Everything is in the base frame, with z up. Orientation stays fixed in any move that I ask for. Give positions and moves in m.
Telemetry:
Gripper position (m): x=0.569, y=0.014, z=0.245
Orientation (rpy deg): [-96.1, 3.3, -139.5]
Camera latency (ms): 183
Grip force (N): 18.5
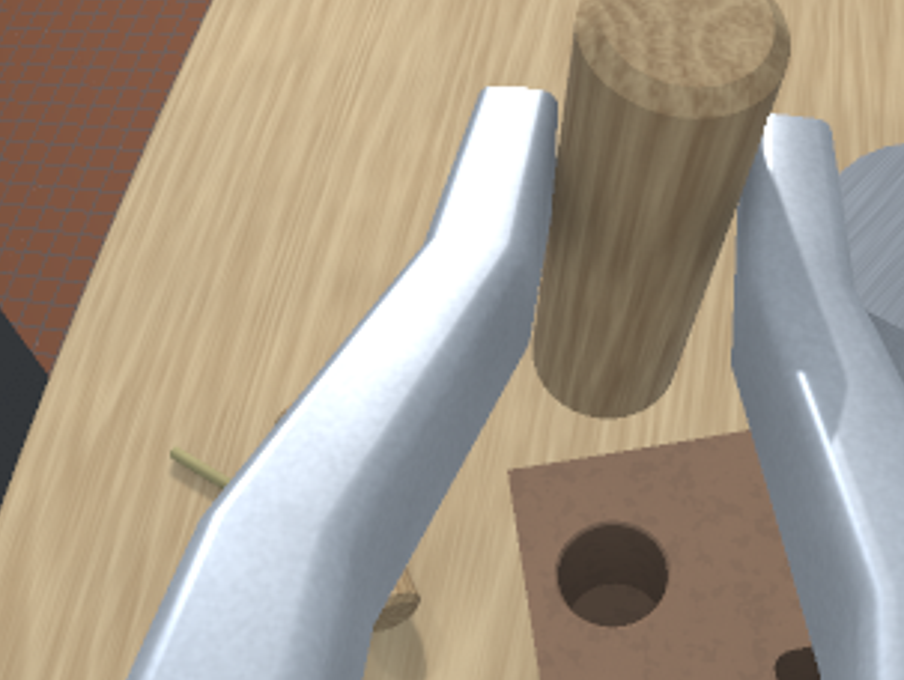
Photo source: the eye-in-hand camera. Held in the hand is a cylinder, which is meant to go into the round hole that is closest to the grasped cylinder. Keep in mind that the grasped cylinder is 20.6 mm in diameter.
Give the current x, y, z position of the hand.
x=0.569, y=0.014, z=0.245
